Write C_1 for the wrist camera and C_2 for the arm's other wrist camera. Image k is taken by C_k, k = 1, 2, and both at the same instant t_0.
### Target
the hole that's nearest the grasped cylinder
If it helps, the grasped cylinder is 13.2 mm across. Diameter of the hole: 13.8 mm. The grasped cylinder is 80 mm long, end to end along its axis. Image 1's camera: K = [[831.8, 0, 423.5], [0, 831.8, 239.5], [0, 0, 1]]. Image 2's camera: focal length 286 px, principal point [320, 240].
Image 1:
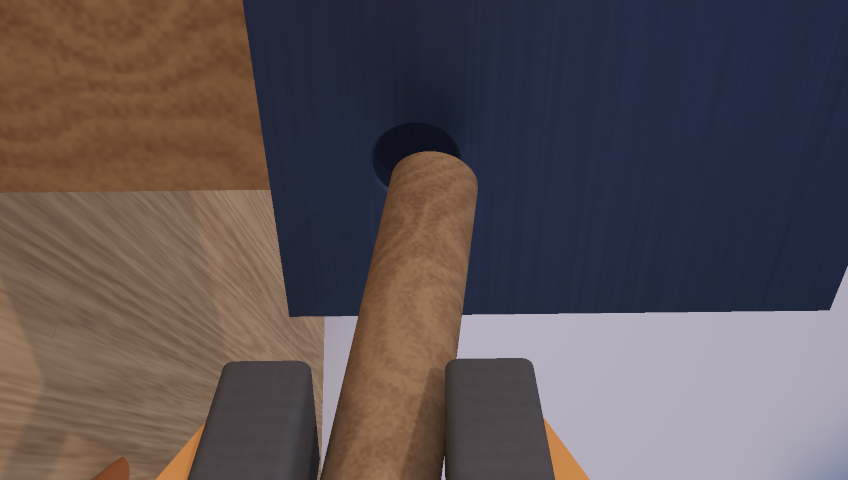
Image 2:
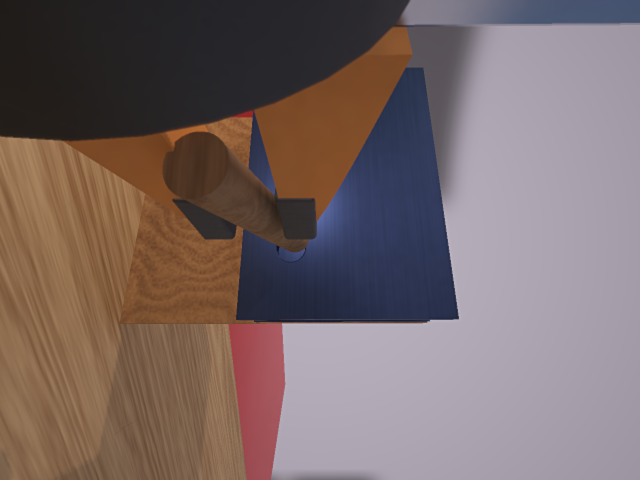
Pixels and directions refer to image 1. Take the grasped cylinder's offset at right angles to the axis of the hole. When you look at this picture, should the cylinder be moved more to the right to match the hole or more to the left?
left
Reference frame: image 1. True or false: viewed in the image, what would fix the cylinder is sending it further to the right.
False
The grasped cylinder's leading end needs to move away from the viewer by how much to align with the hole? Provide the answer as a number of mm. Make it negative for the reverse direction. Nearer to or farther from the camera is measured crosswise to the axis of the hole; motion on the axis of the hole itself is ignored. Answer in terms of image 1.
1.9
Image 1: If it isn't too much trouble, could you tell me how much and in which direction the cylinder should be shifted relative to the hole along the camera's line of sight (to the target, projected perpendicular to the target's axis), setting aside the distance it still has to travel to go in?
1.9 mm away from the camera
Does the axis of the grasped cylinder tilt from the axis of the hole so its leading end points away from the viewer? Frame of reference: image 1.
no
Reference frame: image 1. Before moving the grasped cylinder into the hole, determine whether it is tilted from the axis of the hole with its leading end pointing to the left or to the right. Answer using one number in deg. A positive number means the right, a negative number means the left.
8
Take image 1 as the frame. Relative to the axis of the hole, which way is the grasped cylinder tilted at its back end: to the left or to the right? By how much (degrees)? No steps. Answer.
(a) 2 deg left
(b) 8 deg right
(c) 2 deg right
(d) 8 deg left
d
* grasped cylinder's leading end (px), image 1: [434, 185]
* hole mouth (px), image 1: [415, 162]
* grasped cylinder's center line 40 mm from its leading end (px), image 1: [393, 413]
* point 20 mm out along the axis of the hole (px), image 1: [415, 239]
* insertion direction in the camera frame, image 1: [-0.01, -0.62, 0.79]
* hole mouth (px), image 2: [290, 247]
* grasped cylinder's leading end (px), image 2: [295, 238]
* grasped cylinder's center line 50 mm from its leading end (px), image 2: [255, 208]
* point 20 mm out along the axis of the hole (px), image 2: [286, 234]
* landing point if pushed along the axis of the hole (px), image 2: [296, 243]
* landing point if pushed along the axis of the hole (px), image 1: [433, 152]
